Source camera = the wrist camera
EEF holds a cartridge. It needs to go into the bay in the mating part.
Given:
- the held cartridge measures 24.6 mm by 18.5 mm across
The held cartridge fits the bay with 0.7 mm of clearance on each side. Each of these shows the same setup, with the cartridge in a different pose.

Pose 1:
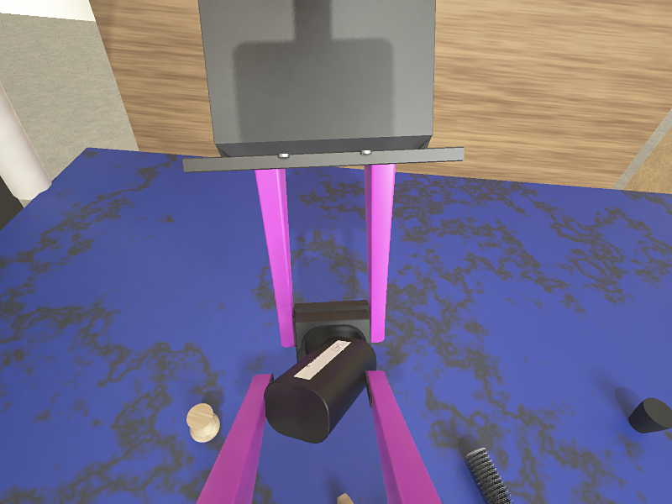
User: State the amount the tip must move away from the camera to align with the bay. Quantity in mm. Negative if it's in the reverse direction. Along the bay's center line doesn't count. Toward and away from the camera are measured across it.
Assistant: -0.9
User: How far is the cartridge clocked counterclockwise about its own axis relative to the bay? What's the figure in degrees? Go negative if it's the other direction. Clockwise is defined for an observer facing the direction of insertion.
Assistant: 0
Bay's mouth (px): (333, 349)
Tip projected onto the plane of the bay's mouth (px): (348, 349)
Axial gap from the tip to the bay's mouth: 7.8 mm

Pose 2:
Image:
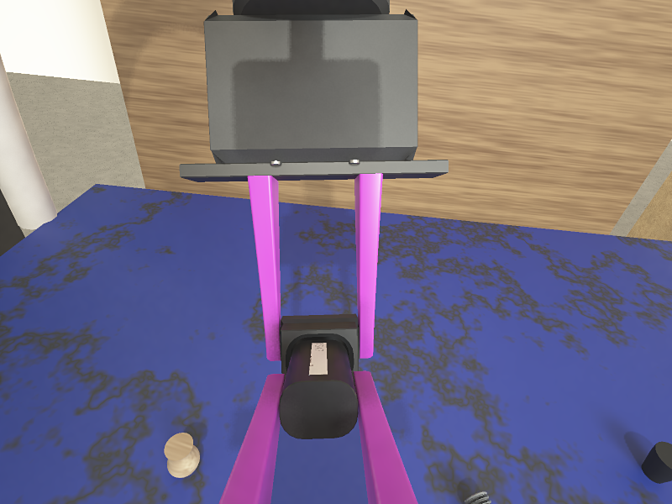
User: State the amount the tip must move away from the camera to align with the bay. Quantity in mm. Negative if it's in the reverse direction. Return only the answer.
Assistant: 0.0
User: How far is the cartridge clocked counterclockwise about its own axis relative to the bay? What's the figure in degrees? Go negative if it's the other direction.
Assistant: 0
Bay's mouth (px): (319, 360)
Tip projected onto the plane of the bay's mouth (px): (319, 360)
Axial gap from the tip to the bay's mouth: 0.1 mm

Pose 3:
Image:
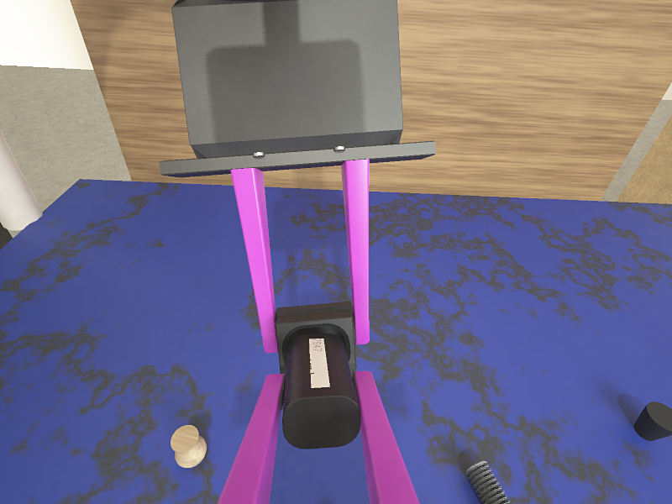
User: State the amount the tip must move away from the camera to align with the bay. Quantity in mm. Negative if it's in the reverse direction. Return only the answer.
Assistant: -0.6
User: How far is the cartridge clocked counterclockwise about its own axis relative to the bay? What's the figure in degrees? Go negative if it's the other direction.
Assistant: -3
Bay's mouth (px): (316, 350)
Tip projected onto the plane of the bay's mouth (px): (316, 352)
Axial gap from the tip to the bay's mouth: 1.4 mm

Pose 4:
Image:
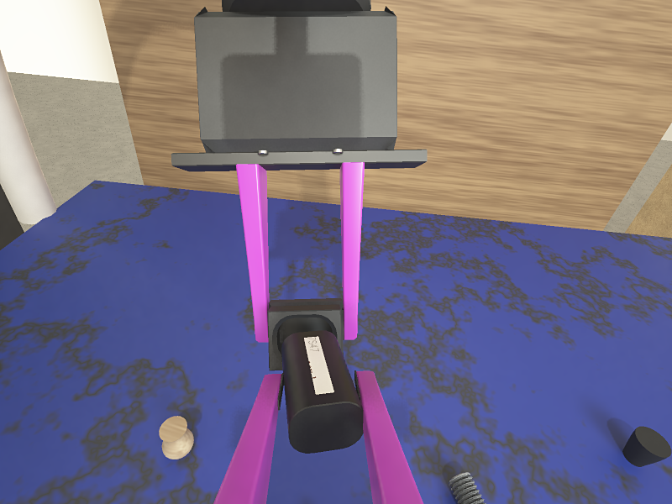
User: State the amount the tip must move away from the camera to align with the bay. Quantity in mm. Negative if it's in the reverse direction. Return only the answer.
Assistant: -1.2
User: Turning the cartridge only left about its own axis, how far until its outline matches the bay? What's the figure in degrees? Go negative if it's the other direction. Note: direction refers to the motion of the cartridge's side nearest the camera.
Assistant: 0
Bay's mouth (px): (304, 340)
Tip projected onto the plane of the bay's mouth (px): (310, 343)
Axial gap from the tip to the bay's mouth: 9.4 mm

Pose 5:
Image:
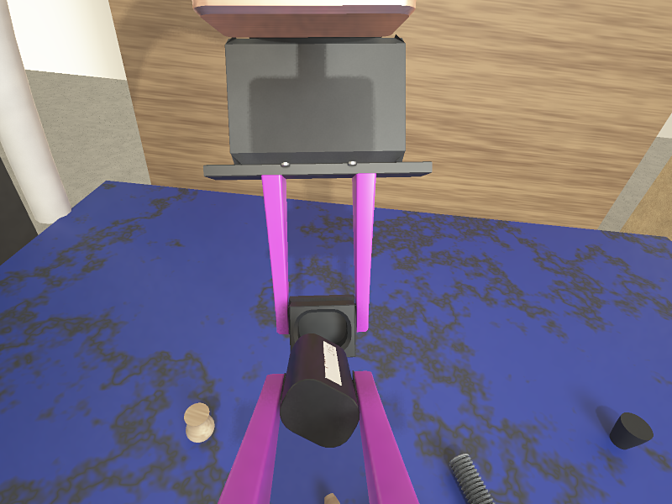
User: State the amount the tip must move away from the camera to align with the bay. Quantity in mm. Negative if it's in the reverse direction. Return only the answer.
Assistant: -3.8
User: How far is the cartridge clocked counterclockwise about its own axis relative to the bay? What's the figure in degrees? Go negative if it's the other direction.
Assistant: -31
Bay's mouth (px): (322, 332)
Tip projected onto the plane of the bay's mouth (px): (318, 339)
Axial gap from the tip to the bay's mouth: 28.6 mm

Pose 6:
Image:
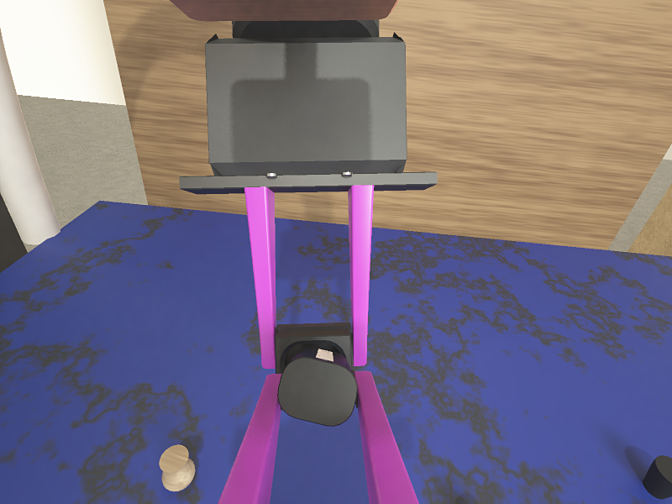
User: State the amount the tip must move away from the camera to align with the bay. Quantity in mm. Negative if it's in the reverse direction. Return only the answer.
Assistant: -0.4
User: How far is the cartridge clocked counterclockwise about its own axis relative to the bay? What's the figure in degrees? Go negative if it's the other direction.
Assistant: -15
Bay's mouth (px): (313, 367)
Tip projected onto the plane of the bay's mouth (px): (320, 368)
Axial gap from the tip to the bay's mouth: 3.4 mm

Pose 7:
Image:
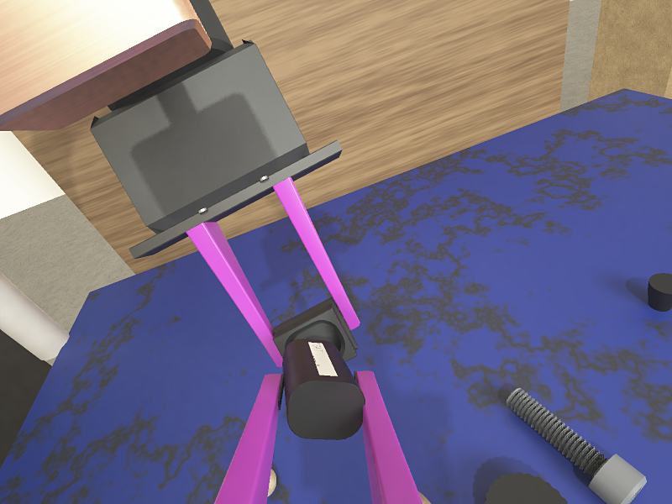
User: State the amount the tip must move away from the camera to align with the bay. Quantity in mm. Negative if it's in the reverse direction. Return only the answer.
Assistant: 1.6
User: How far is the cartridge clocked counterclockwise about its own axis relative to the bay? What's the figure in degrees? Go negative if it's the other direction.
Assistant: -35
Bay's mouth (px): (314, 347)
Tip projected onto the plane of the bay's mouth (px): (312, 344)
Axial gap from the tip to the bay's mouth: 23.3 mm

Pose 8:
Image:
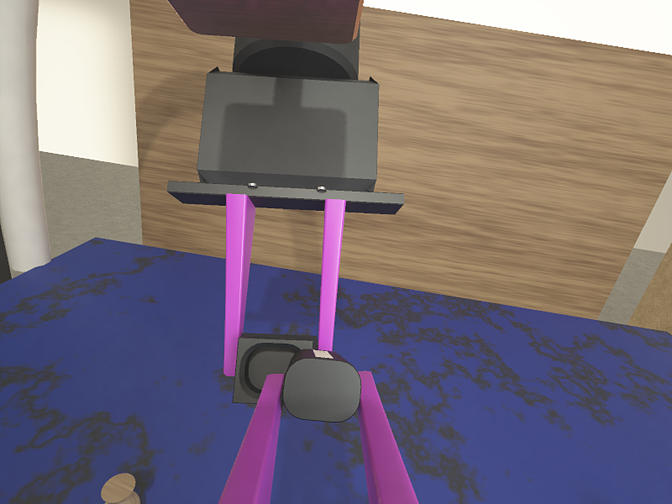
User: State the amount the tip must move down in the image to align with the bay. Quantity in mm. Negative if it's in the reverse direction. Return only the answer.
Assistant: -0.2
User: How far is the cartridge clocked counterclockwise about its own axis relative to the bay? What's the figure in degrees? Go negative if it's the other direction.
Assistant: -4
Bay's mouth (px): (273, 371)
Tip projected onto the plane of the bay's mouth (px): (317, 371)
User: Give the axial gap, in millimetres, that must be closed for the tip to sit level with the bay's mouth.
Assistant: Can't tell exactly when looking along the axis: roughly 0 to 8 mm. A look from the side would help.
